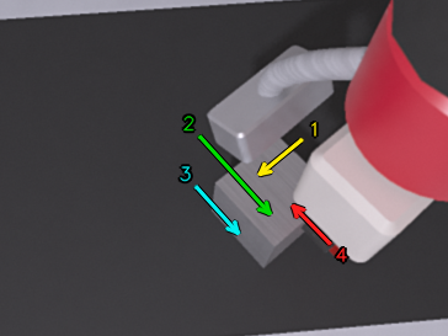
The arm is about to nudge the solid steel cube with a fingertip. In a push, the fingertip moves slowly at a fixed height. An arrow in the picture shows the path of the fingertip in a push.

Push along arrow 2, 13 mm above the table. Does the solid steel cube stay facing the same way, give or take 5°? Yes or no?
Yes
